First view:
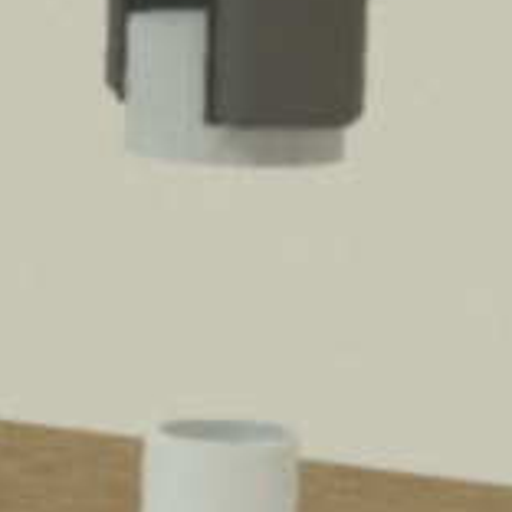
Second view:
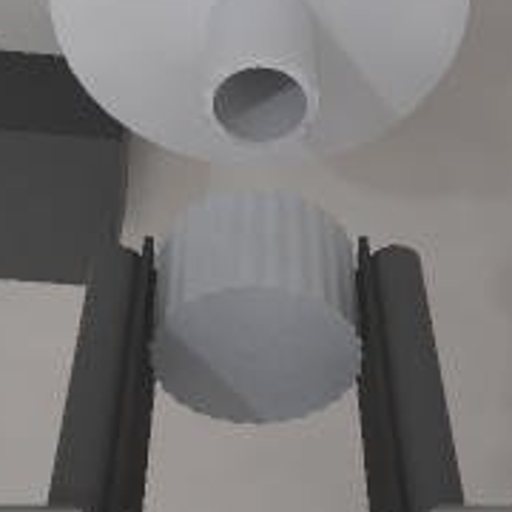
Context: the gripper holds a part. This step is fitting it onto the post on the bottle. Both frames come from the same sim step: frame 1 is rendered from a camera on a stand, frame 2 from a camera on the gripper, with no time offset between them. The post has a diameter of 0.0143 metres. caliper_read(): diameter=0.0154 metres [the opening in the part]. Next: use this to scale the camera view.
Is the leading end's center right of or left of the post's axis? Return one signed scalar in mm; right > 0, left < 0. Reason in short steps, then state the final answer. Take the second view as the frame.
Leading end at [256, 260], post at [259, 105]
Gap along the axis ≈ 25.6 mm
Pushed straight on, it lands at [256, 106]
Its miss has a component of 3.7 px left
Scale that way ≈ 8.06 px/mm
Offset = 3.7 / 8.06 = 0.5 mm
Answer: -0.5
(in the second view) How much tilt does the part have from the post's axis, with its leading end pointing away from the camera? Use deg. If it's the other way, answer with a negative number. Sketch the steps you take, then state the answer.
If it were straight, the part would be seen about 47° from end-on
It's seen about 47° from end-on
Its rear end leans 47 - 47 = 0°
Answer: 0
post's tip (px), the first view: [221, 430]
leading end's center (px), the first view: [234, 154]
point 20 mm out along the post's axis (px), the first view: [229, 215]
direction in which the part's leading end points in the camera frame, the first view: [-0.04, 0.99, 0.16]
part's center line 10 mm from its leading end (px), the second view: [256, 339]
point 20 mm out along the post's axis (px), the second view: [260, 220]
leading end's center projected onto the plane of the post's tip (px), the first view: [224, 431]
